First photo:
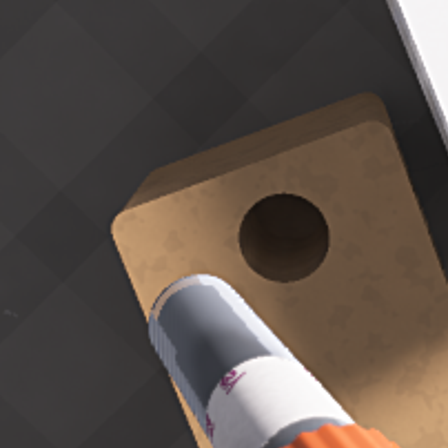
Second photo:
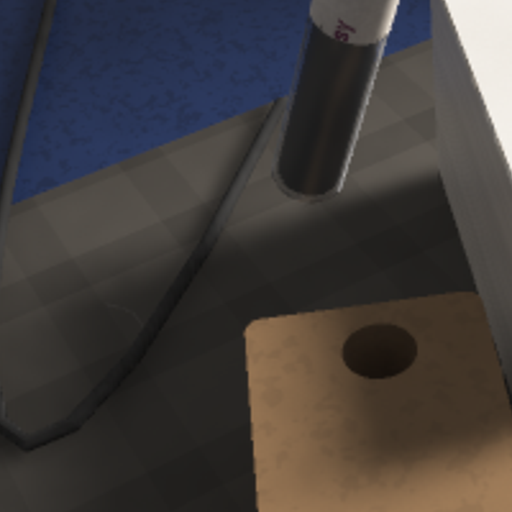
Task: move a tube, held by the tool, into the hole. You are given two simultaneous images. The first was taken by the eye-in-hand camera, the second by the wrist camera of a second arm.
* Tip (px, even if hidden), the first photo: [195, 320]
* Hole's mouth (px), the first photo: [284, 238]
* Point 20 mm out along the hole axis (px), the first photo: [278, 272]
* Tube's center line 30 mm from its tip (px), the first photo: [259, 407]
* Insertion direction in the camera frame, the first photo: [-0.02, -0.17, 0.98]
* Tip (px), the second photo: [306, 179]
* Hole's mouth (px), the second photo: [379, 350]
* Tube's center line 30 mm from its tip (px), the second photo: [347, 29]
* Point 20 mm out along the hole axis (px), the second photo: [371, 267]
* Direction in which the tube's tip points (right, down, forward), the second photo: [-0.25, 0.66, 0.71]
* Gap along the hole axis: 38.5 mm
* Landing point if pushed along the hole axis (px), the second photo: [328, 348]
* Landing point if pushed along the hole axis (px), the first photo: [222, 245]
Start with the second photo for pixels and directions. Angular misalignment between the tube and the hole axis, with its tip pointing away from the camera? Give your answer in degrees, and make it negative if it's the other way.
7
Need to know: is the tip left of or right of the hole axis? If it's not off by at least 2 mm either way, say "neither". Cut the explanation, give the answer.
Left
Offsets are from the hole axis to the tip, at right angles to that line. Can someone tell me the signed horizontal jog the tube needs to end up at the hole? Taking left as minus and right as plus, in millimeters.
+8.9 mm
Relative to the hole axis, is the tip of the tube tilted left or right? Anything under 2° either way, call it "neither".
Left
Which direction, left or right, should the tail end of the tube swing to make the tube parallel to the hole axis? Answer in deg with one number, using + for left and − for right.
17
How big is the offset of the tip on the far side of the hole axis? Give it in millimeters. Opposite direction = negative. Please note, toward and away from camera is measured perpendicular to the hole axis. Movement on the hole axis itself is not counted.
1.9
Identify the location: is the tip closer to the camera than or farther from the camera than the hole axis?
Farther
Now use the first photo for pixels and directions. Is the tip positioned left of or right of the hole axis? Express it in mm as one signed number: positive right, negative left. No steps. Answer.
-9.0
